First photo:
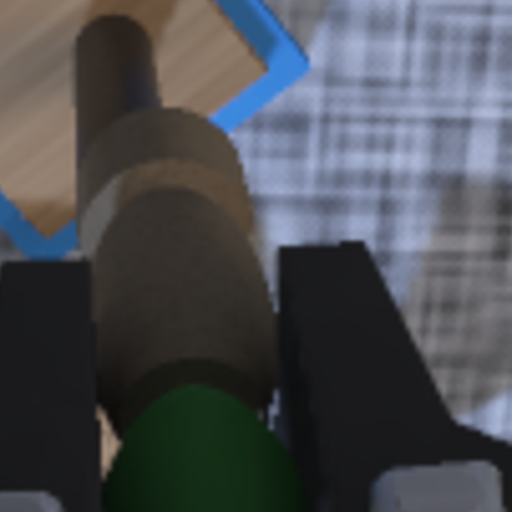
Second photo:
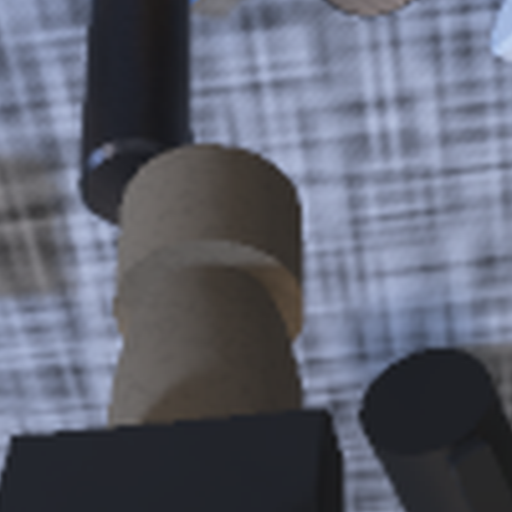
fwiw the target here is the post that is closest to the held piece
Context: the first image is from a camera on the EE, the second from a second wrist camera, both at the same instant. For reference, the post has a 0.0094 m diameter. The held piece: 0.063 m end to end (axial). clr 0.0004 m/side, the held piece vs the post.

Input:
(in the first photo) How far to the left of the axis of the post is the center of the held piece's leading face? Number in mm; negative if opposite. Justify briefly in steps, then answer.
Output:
Leading end at [161, 183], post at [129, 238]
Gap along the axis ≈ 1.0 mm
Pushed straight on, it lands at [160, 178]
Its miss has a component of 37.5 px right
Scale that way ≈ 11.3 px/mm
Offset = 37.5 / 11.3 = 3.3 mm
Answer: -3.3
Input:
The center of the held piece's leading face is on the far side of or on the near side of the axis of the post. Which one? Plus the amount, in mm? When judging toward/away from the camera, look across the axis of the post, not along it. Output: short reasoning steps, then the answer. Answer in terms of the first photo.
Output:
The first photo: leading end at [161, 183], post at [129, 238]
The second photo: leading end at [211, 212], post at [135, 190]
Let g be the gap along the axis, d the offset away from the first photo's camera, and s the offset to the right in the first photo
s ≈ 3.3 mm
In the first photo it looks -4.5 mm out along the axis: 0.41 g + 0.91 d - 0.02 s = -4.5
In the second photo it looks 1.7 mm out along the axis: 0.64 g + 0.26 d + 0.73 s = 1.7
Solving: g = 1.1 mm, d = -5.4 mm
Answer: Near side, 5.4 mm
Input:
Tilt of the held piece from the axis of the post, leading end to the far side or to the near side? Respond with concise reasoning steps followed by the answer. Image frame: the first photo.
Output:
Leading end at [161, 183]
30 mm back along its center line: [183, 356]
If it were straight, that would be at [183, 341]
The difference has a component of 15.1 px to the far side
At about 12.34 px/mm, that's 15.1 / 12.34 = 1.2 mm
Its rear end leans asin(1.2 / 30) = 2° that way, so its leading end points to the near side
Answer: Near side
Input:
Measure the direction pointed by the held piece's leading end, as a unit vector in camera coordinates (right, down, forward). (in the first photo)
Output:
[0.01, -0.29, 0.96]
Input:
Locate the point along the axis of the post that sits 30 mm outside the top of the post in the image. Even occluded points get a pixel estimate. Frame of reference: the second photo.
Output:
[132, 473]
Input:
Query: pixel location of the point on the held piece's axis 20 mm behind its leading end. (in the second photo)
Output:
[207, 394]
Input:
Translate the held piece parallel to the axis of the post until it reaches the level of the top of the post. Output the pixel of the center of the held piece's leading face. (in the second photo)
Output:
[211, 204]
